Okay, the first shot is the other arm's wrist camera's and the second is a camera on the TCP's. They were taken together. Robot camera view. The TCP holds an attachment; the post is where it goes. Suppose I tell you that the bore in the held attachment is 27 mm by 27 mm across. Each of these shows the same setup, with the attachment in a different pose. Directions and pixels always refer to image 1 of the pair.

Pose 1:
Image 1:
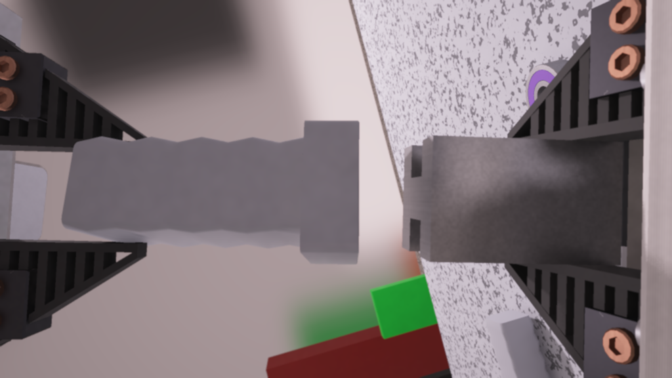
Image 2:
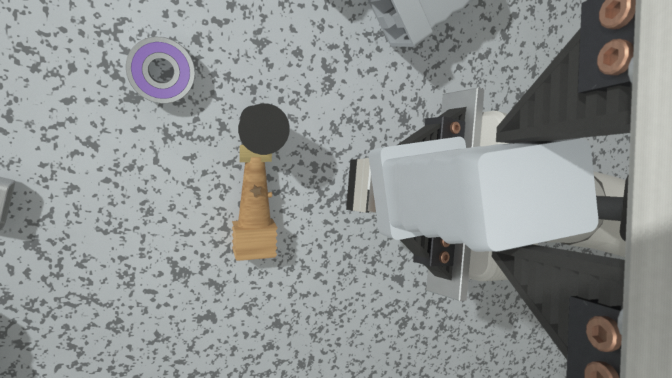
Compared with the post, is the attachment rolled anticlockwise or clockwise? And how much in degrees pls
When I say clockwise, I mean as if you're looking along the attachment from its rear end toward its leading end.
14° anticlockwise
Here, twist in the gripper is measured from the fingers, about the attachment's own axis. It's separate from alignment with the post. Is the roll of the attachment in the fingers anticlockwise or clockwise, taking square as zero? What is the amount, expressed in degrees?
11° anticlockwise
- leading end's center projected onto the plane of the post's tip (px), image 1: (398, 199)

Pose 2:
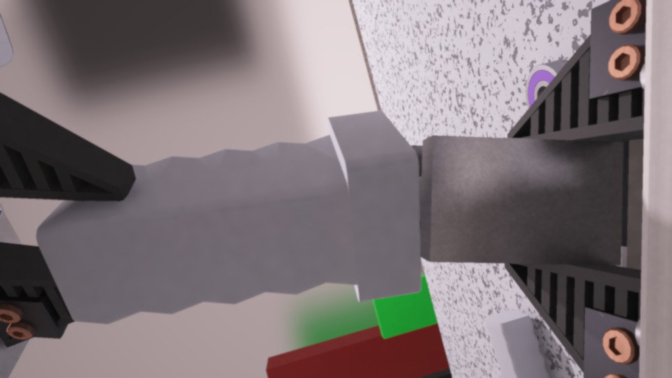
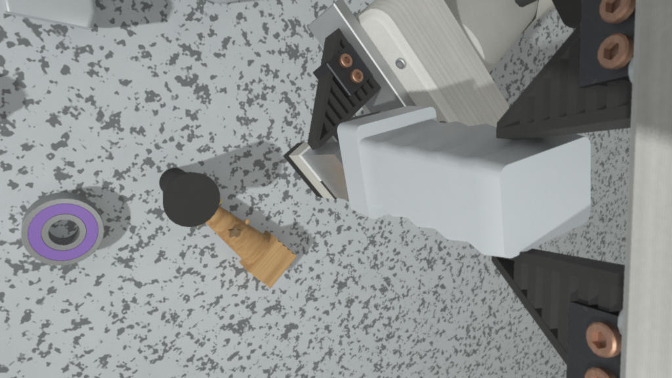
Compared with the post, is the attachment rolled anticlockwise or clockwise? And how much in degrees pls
26° clockwise
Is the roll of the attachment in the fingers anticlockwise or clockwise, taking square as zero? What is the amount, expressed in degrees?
18° anticlockwise
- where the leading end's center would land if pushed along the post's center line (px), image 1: (415, 195)

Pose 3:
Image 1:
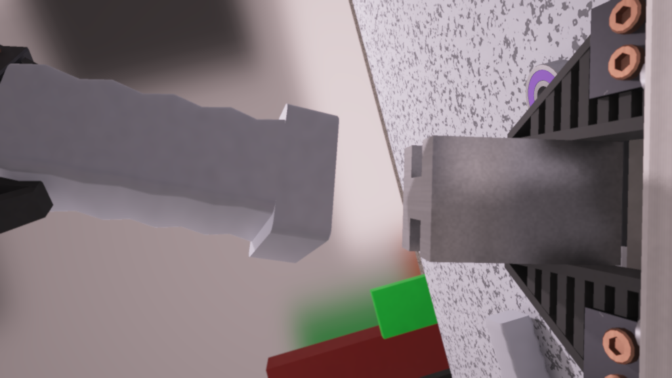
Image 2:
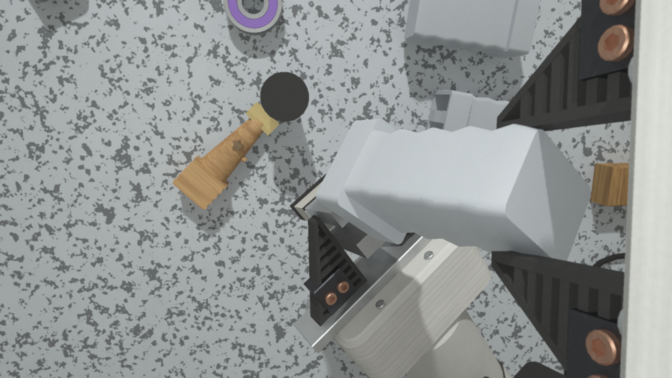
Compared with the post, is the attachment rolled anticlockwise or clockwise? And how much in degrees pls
20° anticlockwise
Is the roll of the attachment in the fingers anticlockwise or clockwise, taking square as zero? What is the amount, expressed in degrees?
28° clockwise
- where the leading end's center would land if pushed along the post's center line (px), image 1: (398, 196)

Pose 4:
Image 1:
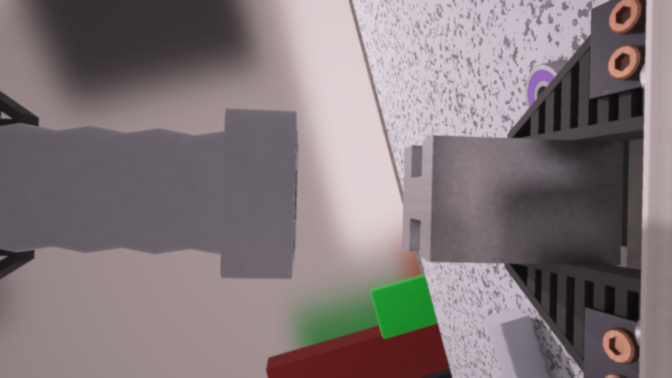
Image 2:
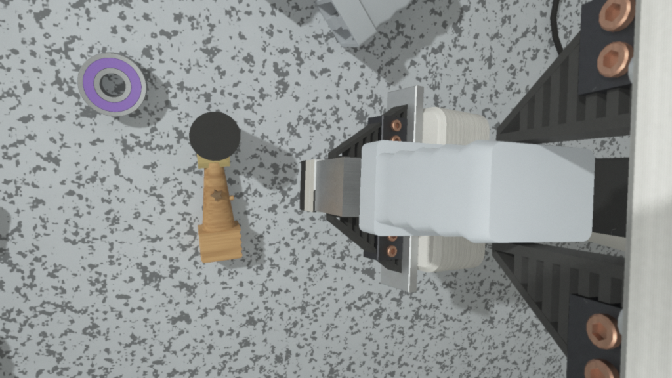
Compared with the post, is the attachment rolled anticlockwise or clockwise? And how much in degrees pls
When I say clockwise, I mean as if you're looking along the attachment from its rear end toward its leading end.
0°
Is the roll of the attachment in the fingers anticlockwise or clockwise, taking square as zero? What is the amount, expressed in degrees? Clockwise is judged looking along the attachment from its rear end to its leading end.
0°
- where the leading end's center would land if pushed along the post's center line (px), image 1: (415, 198)

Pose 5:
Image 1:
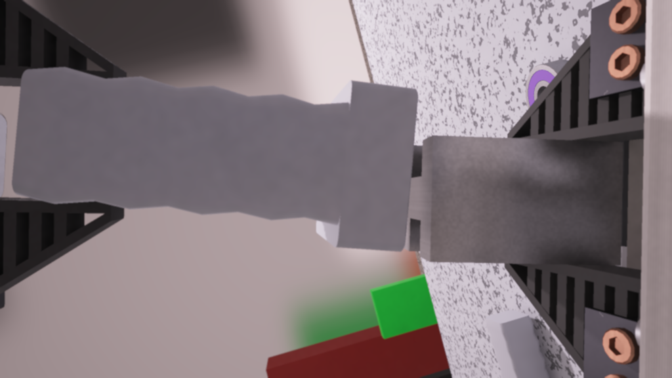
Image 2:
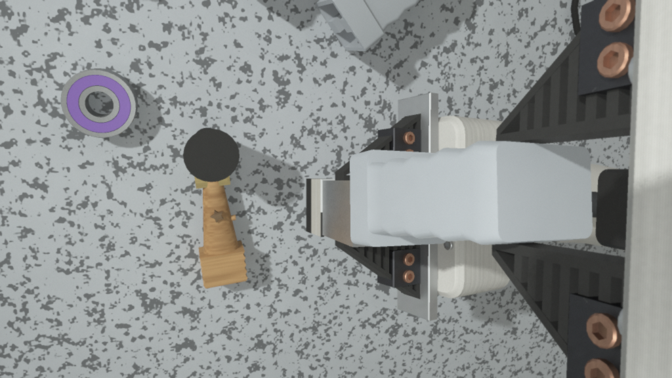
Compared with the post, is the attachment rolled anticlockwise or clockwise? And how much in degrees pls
1° clockwise
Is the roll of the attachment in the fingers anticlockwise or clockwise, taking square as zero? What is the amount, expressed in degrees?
1° anticlockwise
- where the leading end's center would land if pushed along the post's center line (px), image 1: (415, 173)

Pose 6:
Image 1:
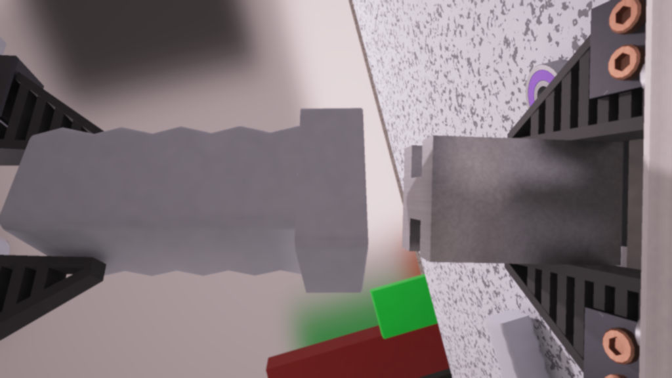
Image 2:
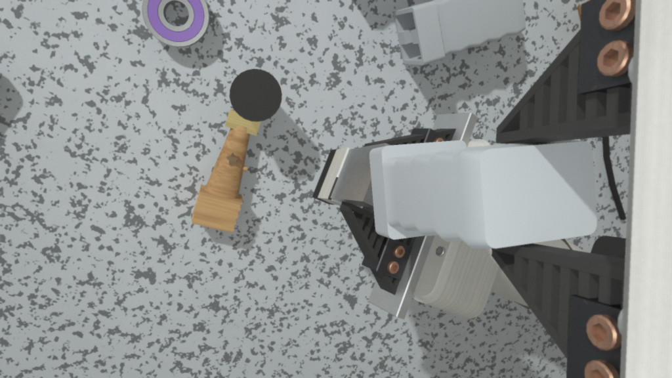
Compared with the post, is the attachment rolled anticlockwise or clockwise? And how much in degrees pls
28° anticlockwise
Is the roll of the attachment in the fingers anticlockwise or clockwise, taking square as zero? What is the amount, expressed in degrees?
7° anticlockwise
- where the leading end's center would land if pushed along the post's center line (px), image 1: (414, 206)
